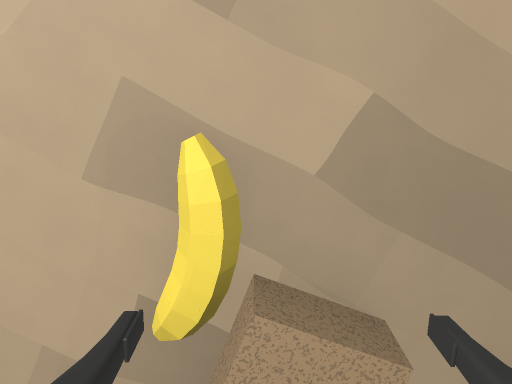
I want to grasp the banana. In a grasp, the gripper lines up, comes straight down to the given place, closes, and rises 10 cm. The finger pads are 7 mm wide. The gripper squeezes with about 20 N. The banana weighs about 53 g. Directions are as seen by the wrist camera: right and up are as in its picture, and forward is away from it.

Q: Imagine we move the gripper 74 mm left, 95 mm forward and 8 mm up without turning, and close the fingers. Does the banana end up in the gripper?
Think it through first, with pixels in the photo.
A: Open fingertips: [54, 247] and [210, 249]
Their height above the table: 7 mm
Way in: a finger hits the banana at [208, 264].
Answer: No
